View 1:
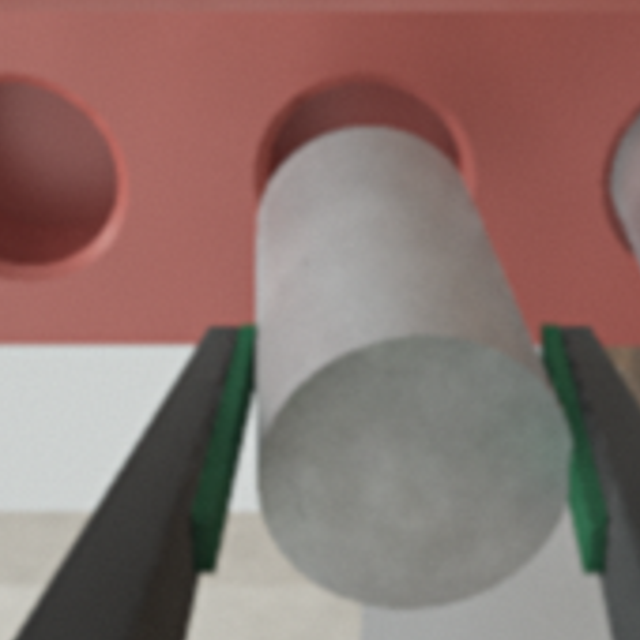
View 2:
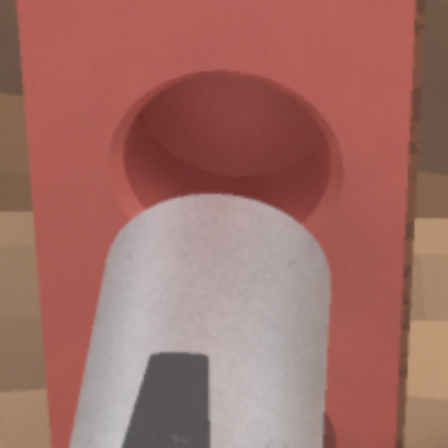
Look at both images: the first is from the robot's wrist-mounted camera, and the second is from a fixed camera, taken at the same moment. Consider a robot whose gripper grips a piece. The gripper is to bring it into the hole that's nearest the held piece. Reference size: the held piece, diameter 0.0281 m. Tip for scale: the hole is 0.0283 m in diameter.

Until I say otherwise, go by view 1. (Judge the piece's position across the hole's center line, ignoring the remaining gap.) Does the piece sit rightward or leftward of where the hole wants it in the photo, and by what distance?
Rightward, 1 mm

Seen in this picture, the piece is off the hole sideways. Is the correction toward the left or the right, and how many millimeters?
Toward the left, 1 mm

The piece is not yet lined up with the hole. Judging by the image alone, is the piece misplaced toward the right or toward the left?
Toward the right

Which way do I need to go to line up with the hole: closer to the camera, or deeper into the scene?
Deeper into the scene.

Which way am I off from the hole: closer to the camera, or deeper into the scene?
Closer to the camera.

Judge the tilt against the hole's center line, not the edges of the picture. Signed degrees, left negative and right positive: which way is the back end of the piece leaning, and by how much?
+5°

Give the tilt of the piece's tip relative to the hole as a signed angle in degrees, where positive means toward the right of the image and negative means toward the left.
-5°
